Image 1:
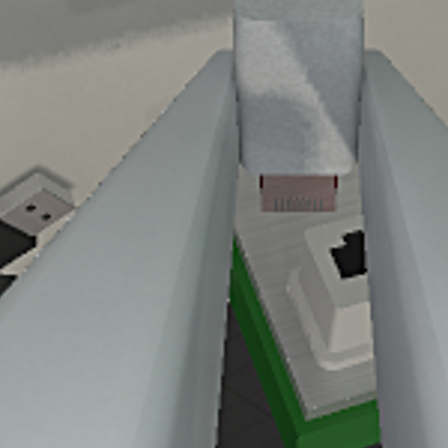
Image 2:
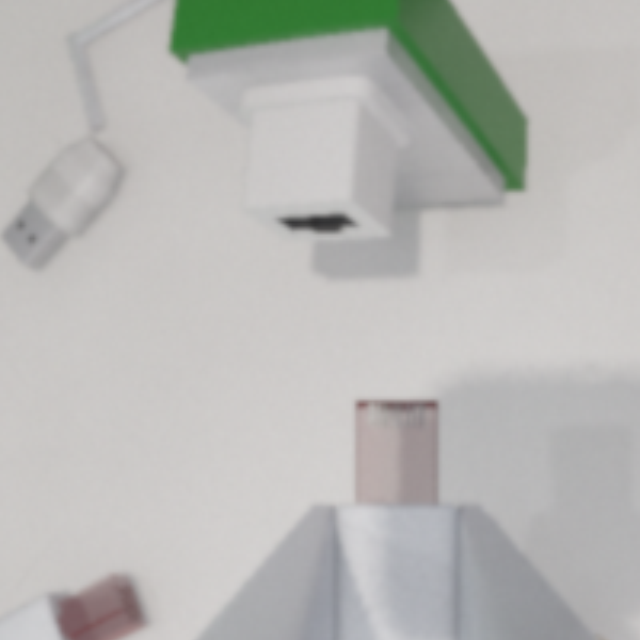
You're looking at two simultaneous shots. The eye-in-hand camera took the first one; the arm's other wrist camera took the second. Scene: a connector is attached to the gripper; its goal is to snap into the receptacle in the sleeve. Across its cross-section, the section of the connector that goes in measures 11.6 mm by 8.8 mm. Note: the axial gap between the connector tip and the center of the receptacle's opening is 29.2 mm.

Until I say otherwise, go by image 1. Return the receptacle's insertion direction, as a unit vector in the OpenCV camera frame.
[-0.06, 0.65, 0.75]
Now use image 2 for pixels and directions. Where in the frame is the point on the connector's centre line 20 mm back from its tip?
(396, 544)
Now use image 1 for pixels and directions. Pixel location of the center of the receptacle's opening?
(365, 256)
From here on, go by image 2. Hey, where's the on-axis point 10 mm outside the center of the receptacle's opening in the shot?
(312, 284)
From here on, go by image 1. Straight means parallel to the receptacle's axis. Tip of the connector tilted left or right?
Right
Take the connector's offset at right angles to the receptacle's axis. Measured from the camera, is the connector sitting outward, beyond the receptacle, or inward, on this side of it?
Inward
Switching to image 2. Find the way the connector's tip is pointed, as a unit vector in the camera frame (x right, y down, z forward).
[0.00, -1.00, 0.08]
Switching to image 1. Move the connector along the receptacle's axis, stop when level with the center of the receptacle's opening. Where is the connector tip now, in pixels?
(288, 292)
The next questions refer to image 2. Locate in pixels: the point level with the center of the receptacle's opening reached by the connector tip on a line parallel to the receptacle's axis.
(409, 209)
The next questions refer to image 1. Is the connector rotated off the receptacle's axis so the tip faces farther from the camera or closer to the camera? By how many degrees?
2° farther
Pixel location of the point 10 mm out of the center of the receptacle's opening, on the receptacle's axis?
(371, 225)
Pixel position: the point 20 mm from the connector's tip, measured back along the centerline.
(298, 118)
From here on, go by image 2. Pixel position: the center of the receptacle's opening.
(317, 222)
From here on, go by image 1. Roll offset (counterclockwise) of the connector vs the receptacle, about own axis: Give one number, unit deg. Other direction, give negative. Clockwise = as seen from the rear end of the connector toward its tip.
-20
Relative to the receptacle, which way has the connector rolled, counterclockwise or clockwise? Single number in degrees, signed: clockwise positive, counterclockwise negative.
20
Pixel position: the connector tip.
(298, 195)
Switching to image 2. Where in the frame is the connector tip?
(396, 404)
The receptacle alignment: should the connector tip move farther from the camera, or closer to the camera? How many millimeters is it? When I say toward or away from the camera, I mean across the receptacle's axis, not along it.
9 mm farther
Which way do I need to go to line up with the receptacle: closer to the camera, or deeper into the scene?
Deeper into the scene.
